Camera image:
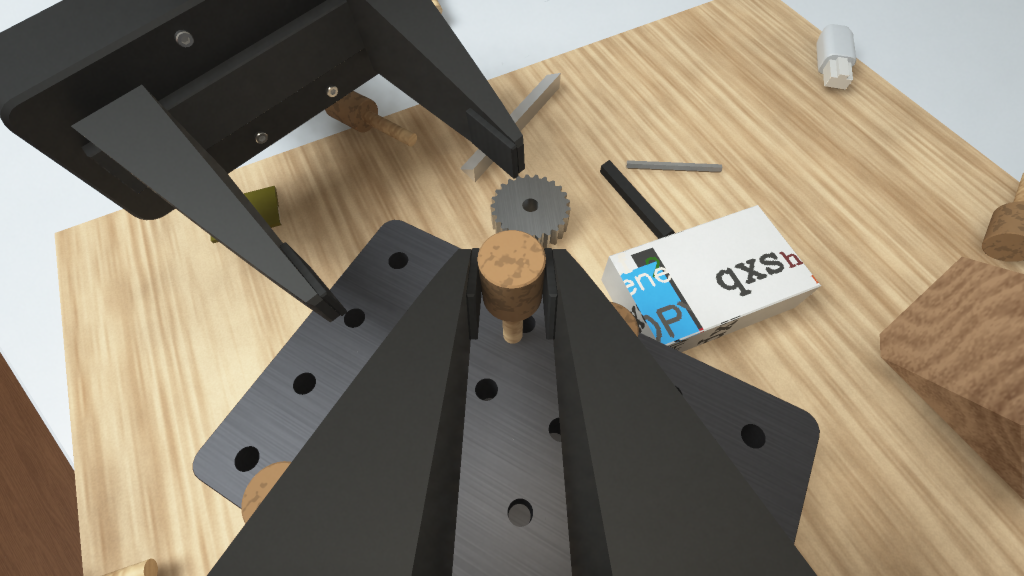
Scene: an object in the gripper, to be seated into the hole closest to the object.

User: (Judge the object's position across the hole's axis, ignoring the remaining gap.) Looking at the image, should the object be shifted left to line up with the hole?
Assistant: No

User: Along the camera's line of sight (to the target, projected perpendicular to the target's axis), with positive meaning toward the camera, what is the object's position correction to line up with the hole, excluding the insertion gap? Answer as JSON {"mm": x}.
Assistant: {"mm": -4.6}

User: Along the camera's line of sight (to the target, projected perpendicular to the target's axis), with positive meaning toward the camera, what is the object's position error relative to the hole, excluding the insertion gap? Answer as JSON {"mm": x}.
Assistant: {"mm": 4.6}

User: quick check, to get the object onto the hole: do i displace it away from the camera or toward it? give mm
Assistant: away from the camera, 4.6 mm
